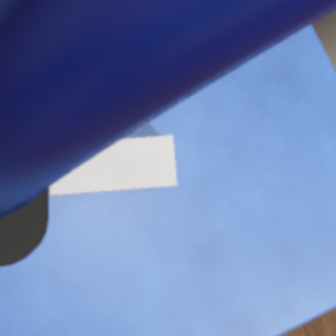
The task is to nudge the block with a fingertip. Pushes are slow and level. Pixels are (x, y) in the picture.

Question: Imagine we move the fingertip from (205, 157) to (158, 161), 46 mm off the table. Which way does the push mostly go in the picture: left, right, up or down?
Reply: left

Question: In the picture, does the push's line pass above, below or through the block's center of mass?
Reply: Through it

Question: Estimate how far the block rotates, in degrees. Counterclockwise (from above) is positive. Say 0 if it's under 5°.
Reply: 0
